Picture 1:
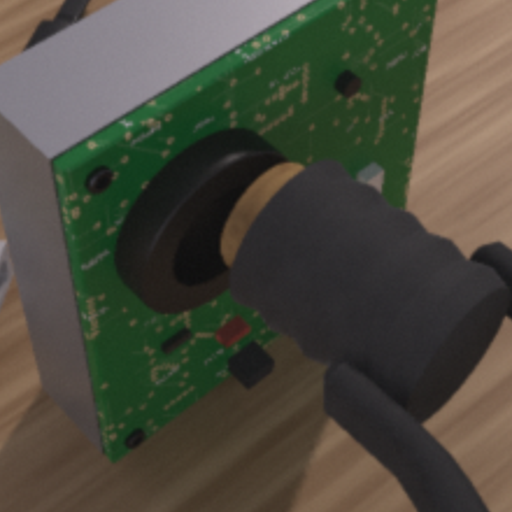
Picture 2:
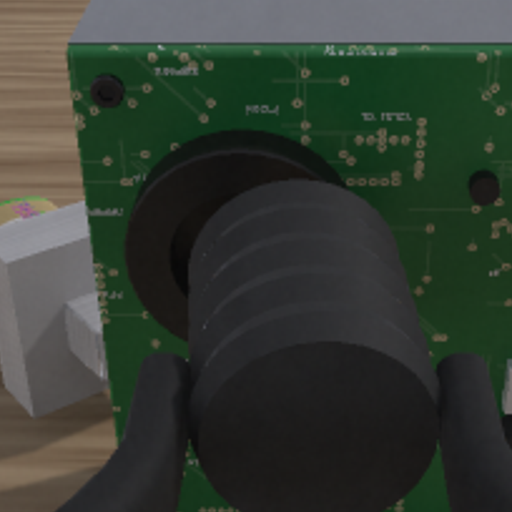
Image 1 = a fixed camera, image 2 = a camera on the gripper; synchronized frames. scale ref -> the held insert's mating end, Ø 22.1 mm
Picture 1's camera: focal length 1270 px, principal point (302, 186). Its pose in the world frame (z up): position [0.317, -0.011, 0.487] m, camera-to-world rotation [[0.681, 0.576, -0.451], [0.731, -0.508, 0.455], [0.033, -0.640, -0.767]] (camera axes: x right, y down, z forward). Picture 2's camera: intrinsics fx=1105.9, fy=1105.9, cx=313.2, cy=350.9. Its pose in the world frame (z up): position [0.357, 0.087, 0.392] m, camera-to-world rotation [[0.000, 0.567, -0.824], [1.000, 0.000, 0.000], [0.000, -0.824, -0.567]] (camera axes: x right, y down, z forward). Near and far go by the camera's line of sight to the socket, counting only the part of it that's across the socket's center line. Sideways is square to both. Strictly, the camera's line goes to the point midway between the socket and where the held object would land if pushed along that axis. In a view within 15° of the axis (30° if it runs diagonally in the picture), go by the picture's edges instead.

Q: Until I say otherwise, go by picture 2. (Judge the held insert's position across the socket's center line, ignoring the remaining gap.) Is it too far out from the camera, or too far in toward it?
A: Too far in toward the camera, 3.2 mm.
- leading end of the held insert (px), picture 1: (261, 213)
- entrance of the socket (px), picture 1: (221, 235)
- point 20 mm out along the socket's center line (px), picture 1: (298, 305)
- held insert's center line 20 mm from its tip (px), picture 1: (347, 276)
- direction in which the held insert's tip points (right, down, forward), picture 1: [-0.74, -0.53, 0.41]
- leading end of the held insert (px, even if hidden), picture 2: (291, 253)
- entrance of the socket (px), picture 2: (243, 260)
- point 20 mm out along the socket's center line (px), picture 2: (235, 333)
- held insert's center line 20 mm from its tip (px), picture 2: (302, 327)
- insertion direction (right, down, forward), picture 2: [0.00, -0.57, 0.82]
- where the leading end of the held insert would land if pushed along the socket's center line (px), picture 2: (291, 245)
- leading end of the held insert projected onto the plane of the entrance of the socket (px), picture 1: (253, 205)
